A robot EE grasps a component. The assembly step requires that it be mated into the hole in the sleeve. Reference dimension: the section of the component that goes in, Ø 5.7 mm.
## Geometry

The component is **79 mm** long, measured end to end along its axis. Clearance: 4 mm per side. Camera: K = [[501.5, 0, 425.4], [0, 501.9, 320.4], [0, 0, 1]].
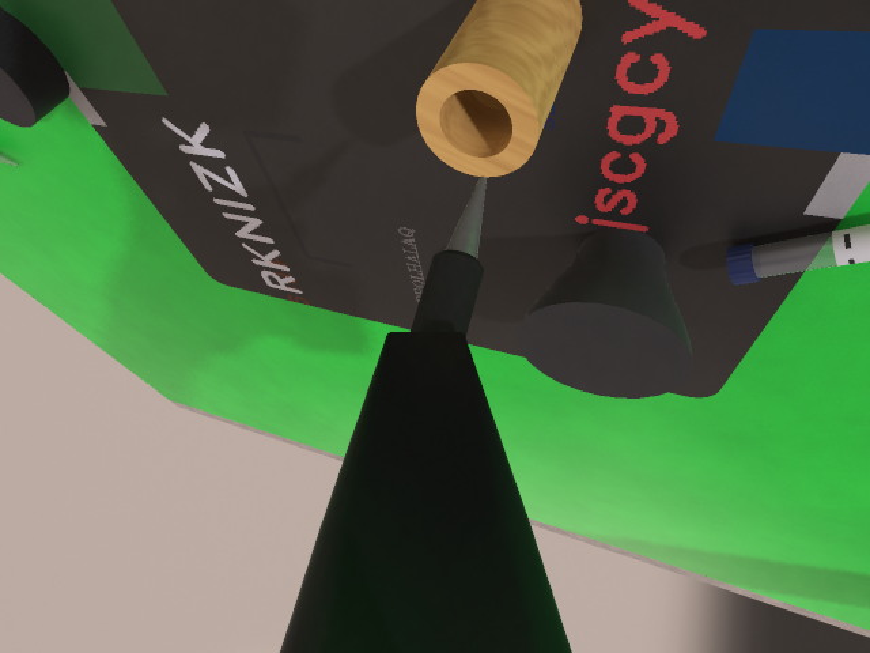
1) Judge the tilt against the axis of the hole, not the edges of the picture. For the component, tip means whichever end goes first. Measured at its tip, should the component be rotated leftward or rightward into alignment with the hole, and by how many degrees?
Rightward, 8°
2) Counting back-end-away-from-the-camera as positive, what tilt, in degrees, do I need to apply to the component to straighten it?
-15 degrees
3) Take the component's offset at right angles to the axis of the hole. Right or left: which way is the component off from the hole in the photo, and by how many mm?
Right, 5.2 mm
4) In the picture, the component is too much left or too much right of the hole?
Too much right
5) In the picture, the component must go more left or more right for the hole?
More left
